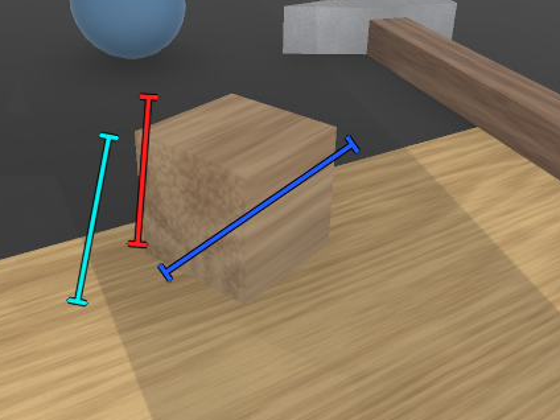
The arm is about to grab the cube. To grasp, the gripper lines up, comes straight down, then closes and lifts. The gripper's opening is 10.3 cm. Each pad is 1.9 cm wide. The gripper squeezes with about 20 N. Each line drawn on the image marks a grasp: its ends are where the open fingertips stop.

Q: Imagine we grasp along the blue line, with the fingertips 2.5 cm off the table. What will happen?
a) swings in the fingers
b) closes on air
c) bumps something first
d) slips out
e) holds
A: e
